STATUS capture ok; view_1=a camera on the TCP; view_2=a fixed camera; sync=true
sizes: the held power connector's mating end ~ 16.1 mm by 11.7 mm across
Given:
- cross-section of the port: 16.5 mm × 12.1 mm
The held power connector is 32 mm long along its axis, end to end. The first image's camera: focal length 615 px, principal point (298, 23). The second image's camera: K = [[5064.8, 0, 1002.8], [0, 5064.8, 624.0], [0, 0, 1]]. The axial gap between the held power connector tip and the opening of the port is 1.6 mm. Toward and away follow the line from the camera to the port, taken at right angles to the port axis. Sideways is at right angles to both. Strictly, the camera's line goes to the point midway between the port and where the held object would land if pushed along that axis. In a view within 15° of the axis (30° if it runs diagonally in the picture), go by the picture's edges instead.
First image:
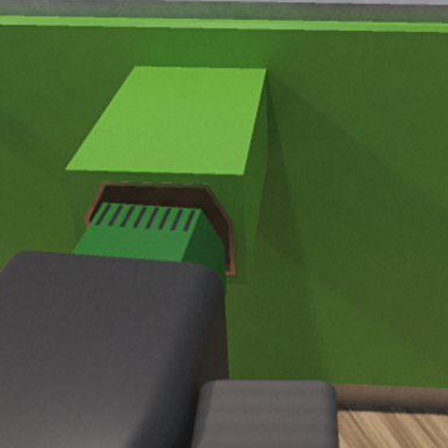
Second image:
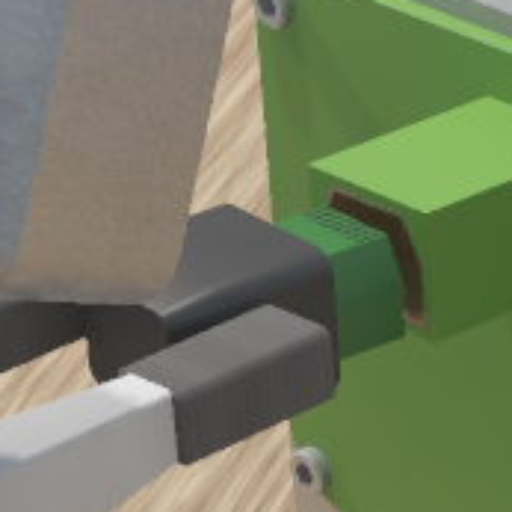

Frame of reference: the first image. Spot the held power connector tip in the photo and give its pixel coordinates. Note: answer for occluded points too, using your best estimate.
(156, 246)
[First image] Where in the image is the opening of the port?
(159, 229)
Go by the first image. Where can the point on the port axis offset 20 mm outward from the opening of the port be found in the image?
(101, 382)
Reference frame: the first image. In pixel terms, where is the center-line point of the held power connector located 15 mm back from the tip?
(106, 357)
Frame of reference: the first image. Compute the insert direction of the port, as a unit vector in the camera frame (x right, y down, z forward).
[0.05, -0.37, 0.93]
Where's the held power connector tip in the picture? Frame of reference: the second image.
(360, 267)
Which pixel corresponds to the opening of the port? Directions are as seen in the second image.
(370, 253)
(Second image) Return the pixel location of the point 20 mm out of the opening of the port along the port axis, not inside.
(233, 308)
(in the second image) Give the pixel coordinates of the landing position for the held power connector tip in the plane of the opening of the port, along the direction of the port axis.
(371, 262)
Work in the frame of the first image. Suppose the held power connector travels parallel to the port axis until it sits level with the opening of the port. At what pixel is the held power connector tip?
(160, 236)
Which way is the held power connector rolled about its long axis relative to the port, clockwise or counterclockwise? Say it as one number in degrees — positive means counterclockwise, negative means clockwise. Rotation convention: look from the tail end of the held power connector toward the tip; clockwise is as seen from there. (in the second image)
0
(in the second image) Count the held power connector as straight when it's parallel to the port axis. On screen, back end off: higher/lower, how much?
Higher, 2°
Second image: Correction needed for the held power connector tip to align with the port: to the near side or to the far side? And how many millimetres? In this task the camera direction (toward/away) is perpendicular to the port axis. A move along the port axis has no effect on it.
0.6 mm to the near side
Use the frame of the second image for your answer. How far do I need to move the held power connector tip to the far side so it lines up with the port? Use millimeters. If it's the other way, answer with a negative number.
-0.6
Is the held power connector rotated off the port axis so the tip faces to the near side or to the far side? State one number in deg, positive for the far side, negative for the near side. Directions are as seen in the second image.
-2
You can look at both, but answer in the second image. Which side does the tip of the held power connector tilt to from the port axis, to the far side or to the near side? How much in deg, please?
2° to the near side
